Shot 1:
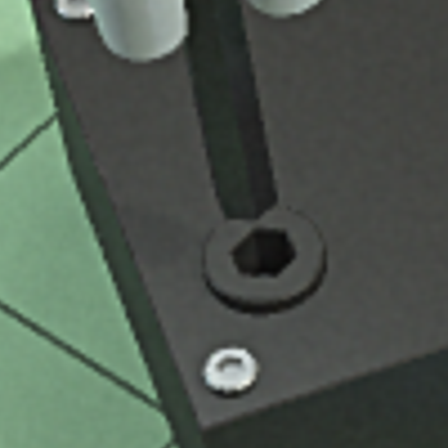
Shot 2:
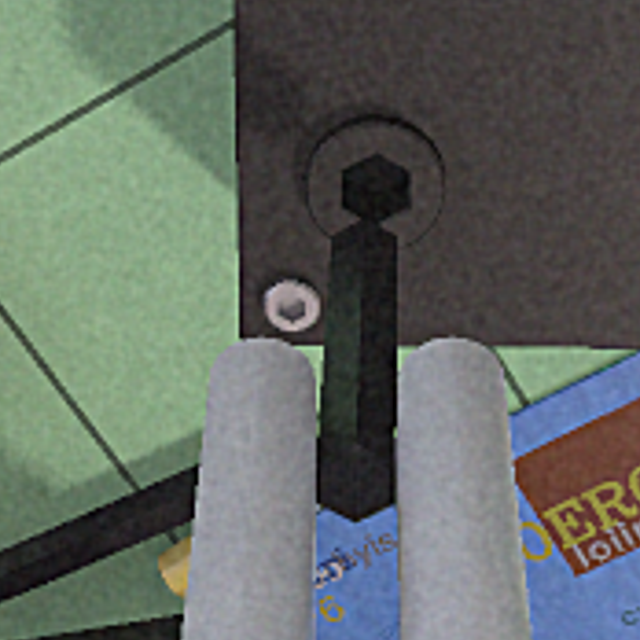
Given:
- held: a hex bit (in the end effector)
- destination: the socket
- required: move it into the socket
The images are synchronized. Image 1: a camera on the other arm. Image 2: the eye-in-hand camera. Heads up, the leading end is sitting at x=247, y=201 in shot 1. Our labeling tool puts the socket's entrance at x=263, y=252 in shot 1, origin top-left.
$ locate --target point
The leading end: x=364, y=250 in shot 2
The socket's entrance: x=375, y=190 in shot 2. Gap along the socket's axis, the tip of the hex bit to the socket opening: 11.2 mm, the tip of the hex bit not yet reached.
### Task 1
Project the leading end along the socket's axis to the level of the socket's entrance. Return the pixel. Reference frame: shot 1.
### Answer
x=258, y=263
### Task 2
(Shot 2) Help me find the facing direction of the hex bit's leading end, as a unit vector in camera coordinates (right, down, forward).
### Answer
[0.02, -0.48, 0.88]
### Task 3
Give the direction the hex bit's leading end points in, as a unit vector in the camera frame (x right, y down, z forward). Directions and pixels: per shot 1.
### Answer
[0.05, 0.66, 0.75]
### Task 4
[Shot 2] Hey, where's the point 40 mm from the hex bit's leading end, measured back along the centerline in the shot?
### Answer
x=356, y=459
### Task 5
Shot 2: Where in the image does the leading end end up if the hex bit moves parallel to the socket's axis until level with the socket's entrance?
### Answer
x=364, y=203
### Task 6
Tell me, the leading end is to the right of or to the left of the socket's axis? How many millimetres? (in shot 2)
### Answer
left, 1 mm
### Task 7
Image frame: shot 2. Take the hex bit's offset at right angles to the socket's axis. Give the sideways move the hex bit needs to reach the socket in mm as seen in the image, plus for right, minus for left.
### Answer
+1 mm
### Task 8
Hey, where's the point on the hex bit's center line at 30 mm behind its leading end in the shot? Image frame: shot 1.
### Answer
x=209, y=16
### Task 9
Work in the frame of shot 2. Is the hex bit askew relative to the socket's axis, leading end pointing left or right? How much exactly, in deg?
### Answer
right, 1°
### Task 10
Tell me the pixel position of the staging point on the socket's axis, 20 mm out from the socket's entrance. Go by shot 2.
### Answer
x=376, y=278
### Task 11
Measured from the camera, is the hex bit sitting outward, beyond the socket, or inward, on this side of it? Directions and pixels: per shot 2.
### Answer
Outward
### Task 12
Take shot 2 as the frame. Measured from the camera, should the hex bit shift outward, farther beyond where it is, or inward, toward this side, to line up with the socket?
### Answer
Inward
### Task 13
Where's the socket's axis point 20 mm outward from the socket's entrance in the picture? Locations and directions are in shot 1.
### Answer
x=244, y=138
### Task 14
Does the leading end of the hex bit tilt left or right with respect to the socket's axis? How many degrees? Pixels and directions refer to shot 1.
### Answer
right, 1°
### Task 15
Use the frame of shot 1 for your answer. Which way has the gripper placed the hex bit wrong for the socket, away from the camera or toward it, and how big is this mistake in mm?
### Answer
Toward the camera, 2 mm.
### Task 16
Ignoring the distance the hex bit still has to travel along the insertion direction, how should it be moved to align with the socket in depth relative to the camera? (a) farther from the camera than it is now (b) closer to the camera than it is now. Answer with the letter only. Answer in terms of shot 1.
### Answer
a
